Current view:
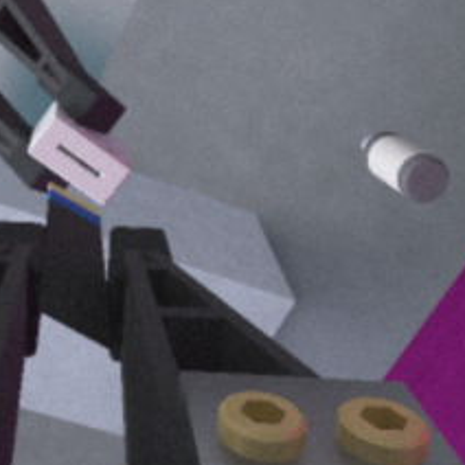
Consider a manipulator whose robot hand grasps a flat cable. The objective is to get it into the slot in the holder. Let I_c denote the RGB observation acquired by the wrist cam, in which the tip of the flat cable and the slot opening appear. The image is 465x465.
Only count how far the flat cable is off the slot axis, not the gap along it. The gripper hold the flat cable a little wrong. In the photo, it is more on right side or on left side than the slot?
Left side

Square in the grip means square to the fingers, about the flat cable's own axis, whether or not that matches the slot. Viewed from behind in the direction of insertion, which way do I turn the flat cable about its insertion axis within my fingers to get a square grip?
Anticlockwise

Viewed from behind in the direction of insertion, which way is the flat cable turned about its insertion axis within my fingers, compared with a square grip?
Clockwise

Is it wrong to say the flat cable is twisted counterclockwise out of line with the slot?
No

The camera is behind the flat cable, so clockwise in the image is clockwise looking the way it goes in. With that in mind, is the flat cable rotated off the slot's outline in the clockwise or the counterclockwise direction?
It's rotated off in the counterclockwise direction.

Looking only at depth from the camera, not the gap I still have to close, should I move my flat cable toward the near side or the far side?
Toward the near side.
